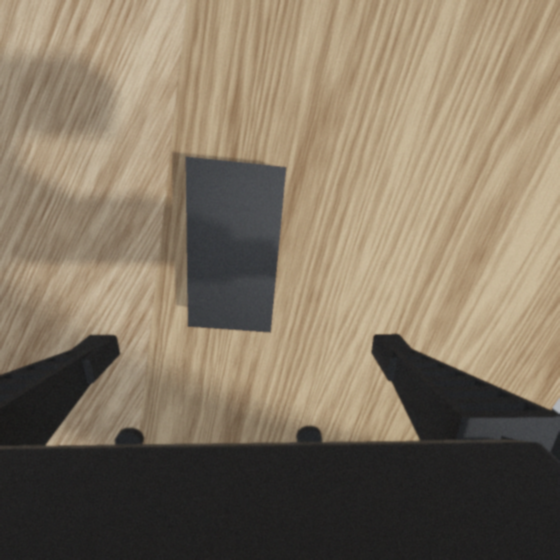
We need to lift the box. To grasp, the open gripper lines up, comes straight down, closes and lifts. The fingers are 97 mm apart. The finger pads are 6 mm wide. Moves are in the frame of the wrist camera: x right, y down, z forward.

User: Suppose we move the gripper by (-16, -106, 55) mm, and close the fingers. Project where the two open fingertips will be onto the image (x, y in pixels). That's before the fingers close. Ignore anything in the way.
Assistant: (148, 141) and (313, 143)

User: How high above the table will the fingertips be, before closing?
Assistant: 7 mm

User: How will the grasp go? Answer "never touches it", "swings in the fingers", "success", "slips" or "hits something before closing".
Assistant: never touches it

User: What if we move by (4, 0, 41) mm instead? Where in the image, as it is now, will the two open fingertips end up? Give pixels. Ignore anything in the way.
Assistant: (172, 326) and (353, 326)

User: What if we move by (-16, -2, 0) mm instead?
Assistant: (76, 340) and (329, 339)

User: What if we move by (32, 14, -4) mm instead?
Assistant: (201, 384) and (461, 382)

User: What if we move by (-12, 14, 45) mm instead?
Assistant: (146, 350) and (323, 349)

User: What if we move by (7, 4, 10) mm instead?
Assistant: (150, 349) and (380, 348)

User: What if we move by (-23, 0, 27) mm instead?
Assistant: (105, 331) and (305, 330)

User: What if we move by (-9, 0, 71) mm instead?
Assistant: (170, 318) and (320, 318)
